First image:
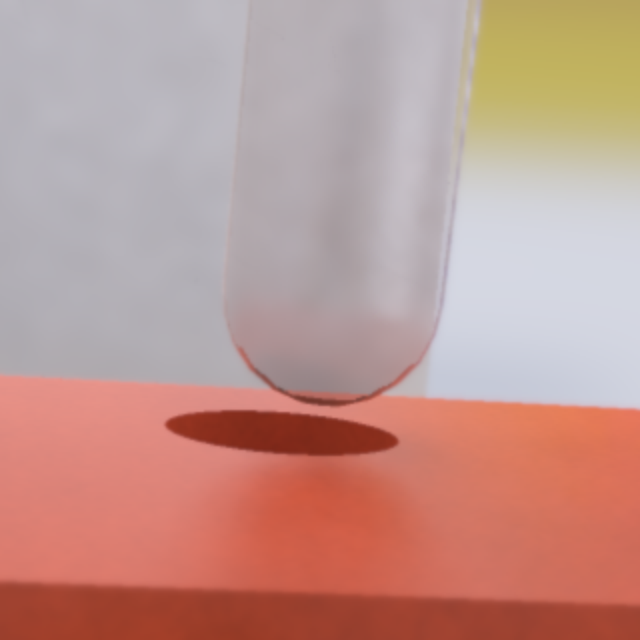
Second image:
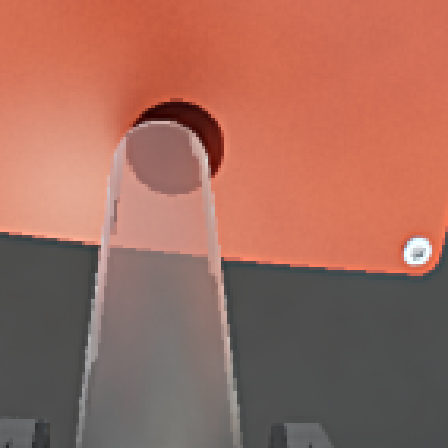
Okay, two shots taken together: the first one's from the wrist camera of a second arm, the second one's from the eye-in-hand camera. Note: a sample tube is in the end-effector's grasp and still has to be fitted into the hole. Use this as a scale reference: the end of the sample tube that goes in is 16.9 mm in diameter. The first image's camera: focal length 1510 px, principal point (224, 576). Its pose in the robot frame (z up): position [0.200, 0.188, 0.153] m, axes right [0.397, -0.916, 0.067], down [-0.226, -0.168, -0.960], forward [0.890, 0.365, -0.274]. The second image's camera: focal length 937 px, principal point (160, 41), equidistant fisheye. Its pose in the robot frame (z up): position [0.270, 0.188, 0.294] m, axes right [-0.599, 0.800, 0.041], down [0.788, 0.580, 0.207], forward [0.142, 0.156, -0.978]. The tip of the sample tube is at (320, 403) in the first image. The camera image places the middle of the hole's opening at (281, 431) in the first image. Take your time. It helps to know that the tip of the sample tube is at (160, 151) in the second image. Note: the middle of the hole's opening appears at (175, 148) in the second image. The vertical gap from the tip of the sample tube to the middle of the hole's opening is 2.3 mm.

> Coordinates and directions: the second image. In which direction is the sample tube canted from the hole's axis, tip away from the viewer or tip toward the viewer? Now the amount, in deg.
2.8° toward
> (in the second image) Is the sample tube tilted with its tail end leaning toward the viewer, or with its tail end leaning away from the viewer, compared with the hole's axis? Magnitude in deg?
2.8° away
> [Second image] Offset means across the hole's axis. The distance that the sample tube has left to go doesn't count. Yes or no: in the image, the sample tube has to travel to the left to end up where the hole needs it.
No
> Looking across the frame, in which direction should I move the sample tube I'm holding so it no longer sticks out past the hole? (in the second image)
To the right.
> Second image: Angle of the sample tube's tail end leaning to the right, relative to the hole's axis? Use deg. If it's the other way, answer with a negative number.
-2.8
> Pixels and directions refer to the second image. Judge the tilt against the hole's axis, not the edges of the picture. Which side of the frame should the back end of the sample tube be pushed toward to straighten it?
Right
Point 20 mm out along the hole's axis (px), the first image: (302, 163)
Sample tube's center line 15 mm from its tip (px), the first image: (342, 204)
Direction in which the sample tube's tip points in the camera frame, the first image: [-0.09, 0.97, 0.21]
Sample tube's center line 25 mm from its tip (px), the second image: (159, 211)
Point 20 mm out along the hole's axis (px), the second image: (182, 187)
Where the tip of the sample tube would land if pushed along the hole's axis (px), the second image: (159, 147)
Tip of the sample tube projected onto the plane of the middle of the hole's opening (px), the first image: (318, 432)
